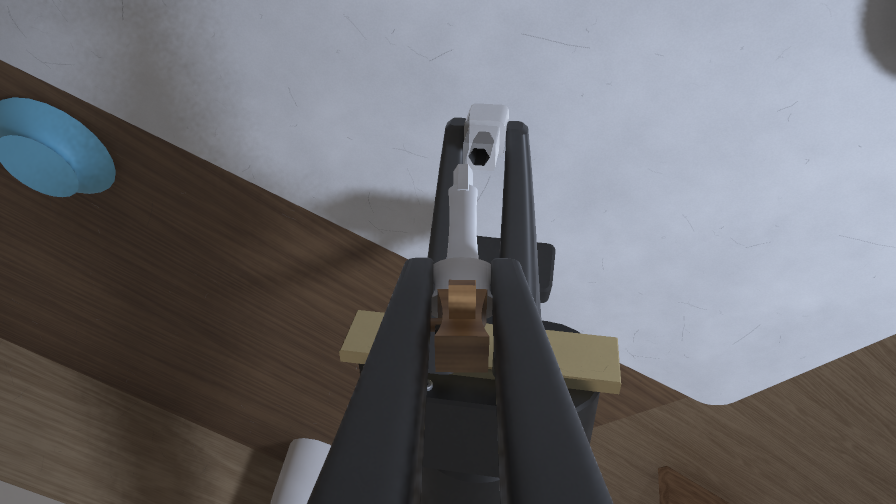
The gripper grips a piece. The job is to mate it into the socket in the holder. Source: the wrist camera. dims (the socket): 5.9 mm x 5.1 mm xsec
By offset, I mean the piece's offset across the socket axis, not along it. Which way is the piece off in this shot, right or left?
It's off to the left.

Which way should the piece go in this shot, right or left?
It should go right.

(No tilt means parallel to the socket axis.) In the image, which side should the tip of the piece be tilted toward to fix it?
Right

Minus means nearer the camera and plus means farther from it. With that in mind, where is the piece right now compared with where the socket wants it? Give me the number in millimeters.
+2.9 mm

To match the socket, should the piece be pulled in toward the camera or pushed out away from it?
Pulled in

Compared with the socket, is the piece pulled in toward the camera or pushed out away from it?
Pushed out
